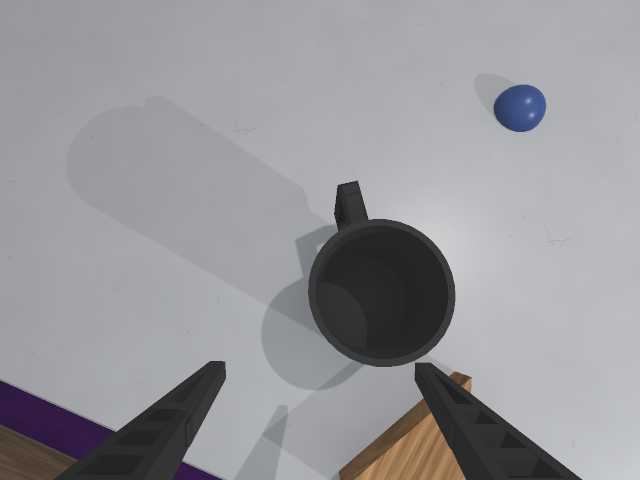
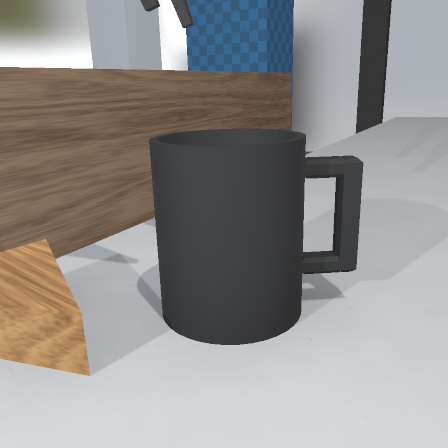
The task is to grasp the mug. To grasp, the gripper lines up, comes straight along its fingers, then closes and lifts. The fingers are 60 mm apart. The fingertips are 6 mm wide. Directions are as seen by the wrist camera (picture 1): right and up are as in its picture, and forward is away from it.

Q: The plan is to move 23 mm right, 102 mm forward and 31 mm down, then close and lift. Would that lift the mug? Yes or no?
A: No

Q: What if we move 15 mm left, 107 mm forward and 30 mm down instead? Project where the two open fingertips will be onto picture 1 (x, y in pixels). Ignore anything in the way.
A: (248, 354) and (344, 354)

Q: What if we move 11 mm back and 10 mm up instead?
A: (215, 351) and (425, 352)

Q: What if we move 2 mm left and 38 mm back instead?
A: (168, 437) and (455, 439)

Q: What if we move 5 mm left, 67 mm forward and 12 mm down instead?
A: (250, 344) and (368, 345)

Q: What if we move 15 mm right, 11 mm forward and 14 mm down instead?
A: (278, 397) and (449, 398)

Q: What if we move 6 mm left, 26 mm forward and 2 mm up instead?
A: (229, 341) and (382, 342)

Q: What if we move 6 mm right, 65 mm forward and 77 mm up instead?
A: (271, 170) and (390, 170)

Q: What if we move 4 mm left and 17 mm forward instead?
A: (227, 352) and (390, 353)
